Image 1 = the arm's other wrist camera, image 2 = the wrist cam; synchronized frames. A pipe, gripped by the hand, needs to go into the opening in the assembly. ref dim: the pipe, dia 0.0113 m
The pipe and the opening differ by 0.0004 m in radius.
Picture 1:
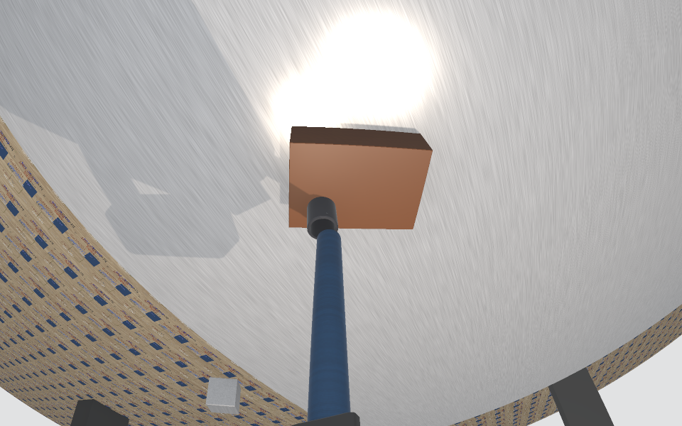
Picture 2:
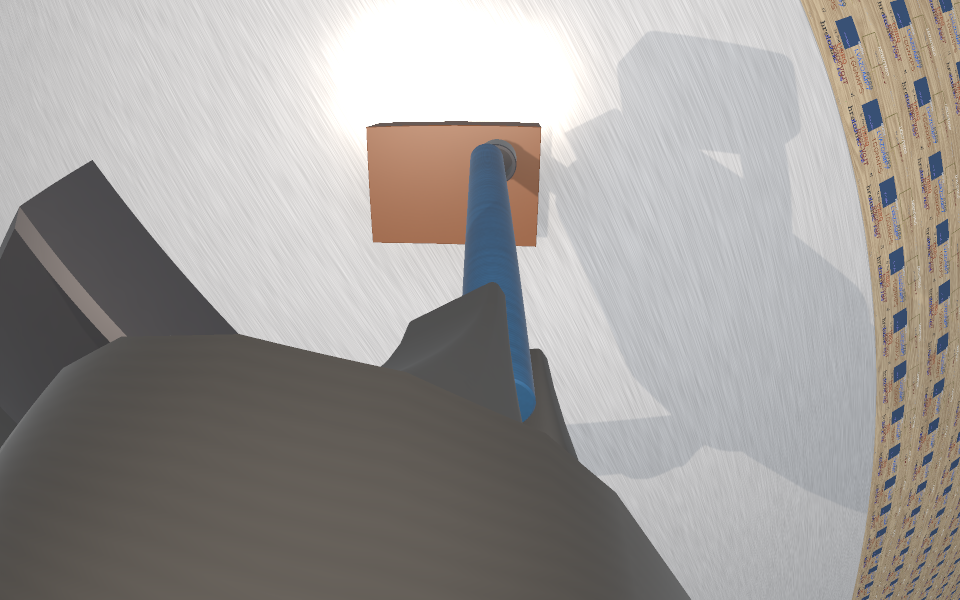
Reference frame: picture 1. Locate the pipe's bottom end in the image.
(329, 239)

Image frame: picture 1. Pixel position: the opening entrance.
(322, 228)

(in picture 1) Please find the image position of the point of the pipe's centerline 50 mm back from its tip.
(328, 313)

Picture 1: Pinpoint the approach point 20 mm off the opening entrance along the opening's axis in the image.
(324, 257)

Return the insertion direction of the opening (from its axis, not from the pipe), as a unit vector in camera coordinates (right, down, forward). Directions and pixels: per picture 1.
[-0.09, -0.58, 0.81]

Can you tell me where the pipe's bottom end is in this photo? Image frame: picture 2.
(486, 159)

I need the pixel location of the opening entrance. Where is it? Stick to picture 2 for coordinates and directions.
(495, 164)

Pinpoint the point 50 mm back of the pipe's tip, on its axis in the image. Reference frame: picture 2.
(489, 219)

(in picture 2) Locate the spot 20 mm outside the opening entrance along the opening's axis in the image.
(493, 174)

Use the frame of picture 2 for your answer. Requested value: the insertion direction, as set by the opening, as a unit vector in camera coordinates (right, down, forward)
[0.07, -0.43, 0.90]

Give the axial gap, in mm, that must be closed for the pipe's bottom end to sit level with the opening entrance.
5 mm

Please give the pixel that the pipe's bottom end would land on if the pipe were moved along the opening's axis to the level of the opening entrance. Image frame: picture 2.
(487, 157)

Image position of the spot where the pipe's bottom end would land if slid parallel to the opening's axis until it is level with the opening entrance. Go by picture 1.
(328, 233)

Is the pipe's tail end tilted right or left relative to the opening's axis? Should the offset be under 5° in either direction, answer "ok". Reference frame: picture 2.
ok

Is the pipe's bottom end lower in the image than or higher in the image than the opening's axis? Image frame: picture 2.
higher

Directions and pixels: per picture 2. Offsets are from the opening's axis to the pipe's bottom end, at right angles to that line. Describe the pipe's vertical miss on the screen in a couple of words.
Too far up

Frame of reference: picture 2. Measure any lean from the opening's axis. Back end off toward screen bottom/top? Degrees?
Toward screen bottom, 9°

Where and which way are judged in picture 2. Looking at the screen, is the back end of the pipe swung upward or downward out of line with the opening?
downward

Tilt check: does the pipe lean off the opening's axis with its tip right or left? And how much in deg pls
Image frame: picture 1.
right, 3°
